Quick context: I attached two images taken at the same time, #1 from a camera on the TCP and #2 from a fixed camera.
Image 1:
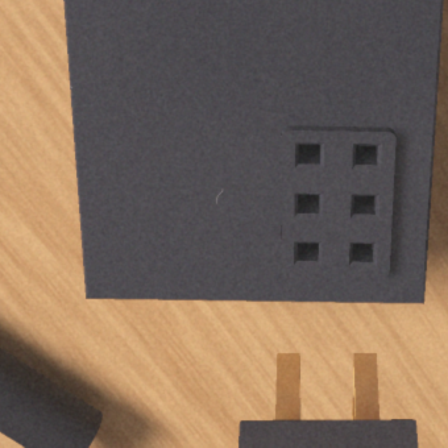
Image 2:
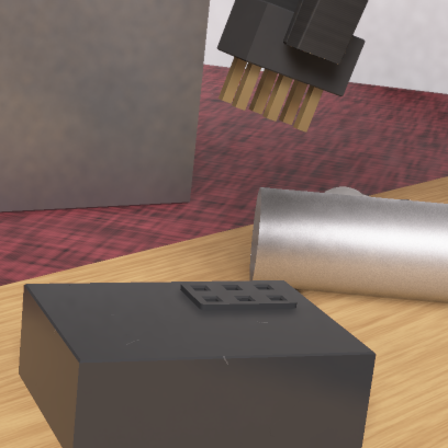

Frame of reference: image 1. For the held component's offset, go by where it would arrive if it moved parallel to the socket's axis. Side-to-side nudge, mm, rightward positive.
1.6 mm

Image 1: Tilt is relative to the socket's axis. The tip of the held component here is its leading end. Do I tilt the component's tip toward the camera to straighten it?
No.

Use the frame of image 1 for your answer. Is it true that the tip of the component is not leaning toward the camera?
No

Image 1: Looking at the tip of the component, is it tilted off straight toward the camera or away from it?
Toward
